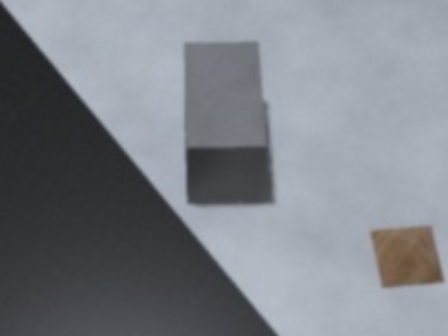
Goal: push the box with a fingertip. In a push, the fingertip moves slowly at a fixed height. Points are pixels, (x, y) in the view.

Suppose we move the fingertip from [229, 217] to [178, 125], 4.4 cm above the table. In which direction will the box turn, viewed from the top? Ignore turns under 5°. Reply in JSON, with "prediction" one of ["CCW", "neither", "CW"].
{"prediction": "CW"}
